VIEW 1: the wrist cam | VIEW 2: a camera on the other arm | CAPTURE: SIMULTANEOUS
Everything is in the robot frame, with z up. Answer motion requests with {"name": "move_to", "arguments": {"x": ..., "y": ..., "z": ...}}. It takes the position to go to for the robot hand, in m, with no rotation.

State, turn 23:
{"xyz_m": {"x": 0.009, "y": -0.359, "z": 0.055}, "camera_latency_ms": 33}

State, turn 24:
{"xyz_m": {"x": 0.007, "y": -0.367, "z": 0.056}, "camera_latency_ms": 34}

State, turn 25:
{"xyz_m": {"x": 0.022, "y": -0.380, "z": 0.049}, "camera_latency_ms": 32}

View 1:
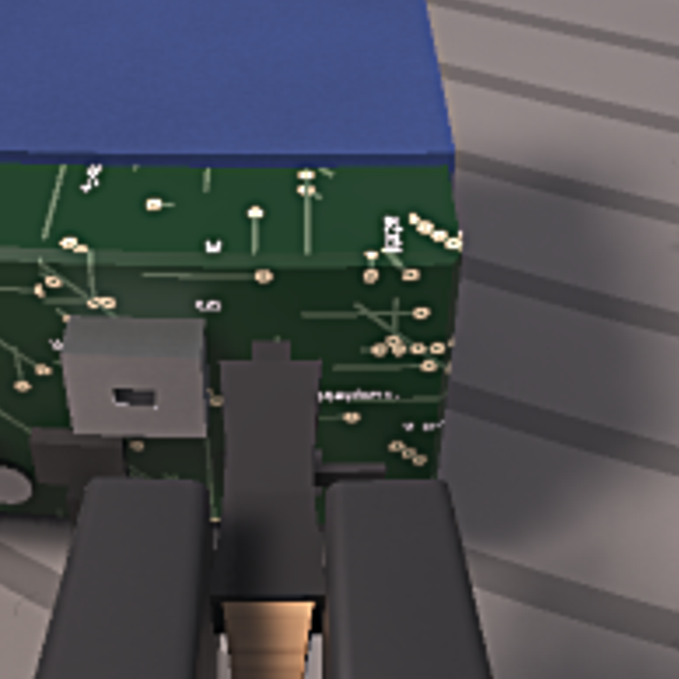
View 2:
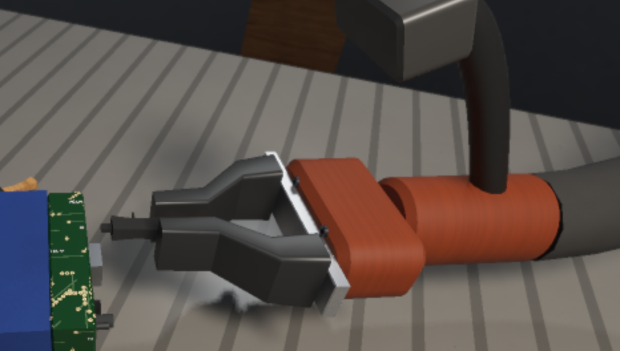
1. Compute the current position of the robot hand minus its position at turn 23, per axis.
{"x": 0.013, "y": -0.021, "z": -0.006}
